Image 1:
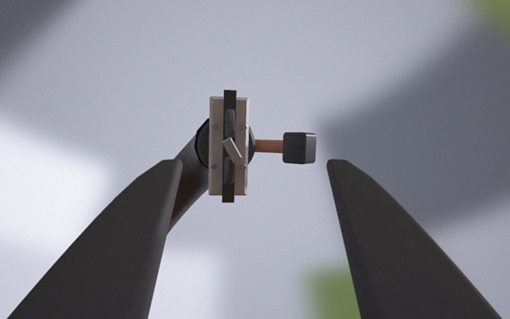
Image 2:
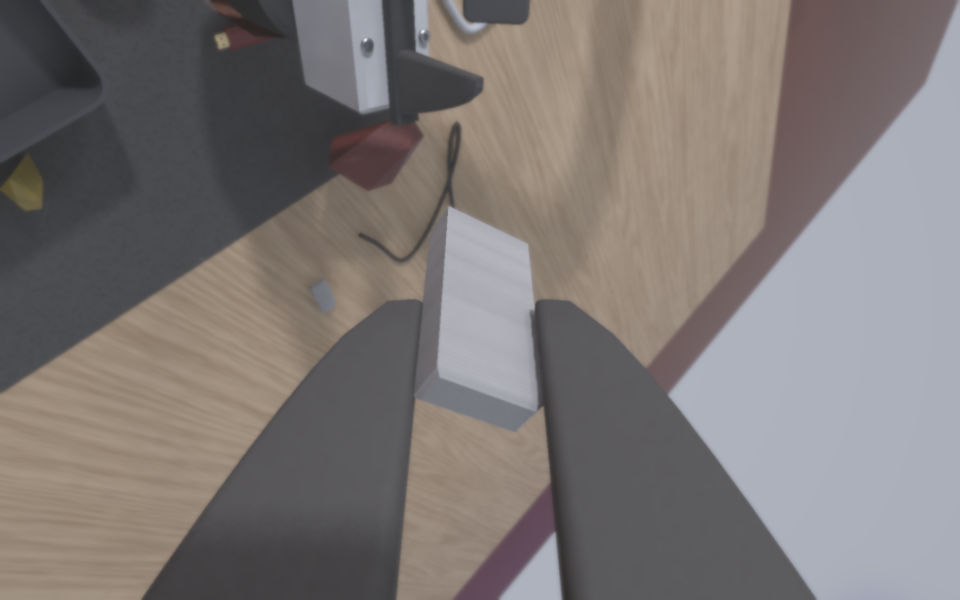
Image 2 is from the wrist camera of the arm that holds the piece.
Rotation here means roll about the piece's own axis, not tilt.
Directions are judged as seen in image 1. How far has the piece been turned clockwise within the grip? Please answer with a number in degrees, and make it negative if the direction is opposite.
-30
